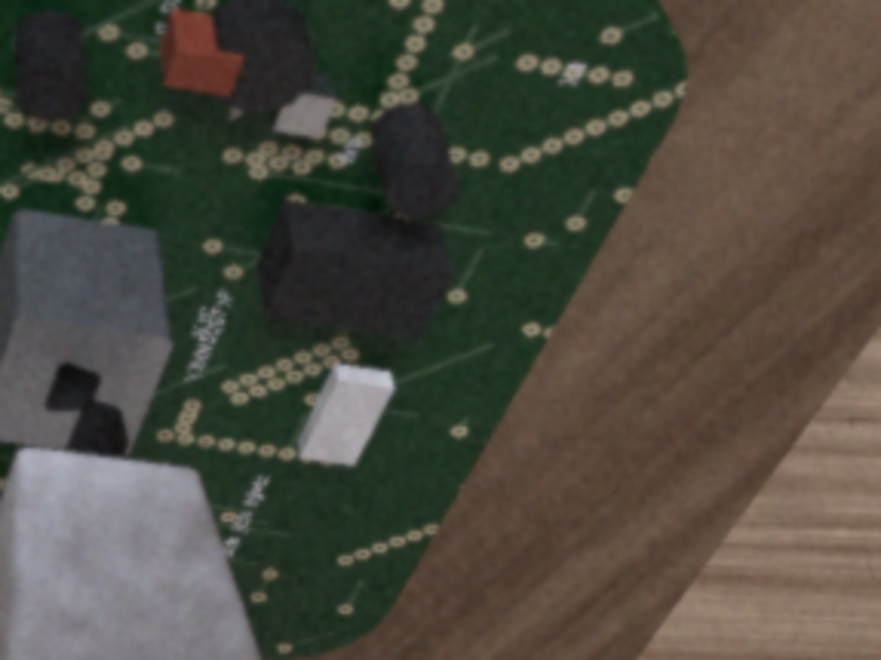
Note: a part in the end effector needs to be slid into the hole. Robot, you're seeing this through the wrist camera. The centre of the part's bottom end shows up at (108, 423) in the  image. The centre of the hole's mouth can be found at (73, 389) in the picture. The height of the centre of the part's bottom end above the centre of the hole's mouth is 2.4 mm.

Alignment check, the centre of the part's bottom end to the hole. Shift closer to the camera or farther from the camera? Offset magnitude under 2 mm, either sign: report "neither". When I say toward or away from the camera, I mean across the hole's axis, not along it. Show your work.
Tip at (108, 423), hole at (73, 389)
Gap along the axis ≈ 2.4 mm
Pushed straight in, it lands at (106, 394)
Its miss has a component of 5.7 px farther from the camera
Scale that way ≈ 10.02 px/mm
Offset = 5.7 / 10.02 = 0.6 mm
=> neither

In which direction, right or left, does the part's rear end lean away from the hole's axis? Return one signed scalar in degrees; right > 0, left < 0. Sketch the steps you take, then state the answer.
Tip at (108, 423)
10 mm back along its center line: (61, 540)
If it were straight, that would be at (118, 560)
The difference has a component of 55.9 px left
At about 16.63 px/mm, that's 55.9 / 16.63 = 3.4 mm
Its rear end leans asin(3.4 / 10) = 20° that way, so its tip points right
=> -20

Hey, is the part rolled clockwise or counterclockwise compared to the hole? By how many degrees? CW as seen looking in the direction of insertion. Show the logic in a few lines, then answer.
Across its tip, its midline runs from (91, 422) to (126, 425)
Matched to the hole, that would run from (91, 416) to (125, 431)
So it's rolled about 27° counterclockwise
=> Counterclockwise, 27°

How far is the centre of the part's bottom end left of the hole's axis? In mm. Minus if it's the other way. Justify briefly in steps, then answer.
Tip at (108, 423), hole at (73, 389)
Gap along the axis ≈ 2.4 mm
Pushed straight in, it lands at (106, 394)
Its miss has a component of 32.6 px right
Scale that way ≈ 15.17 px/mm
Offset = 32.6 / 15.17 = 2.1 mm
=> -2.1
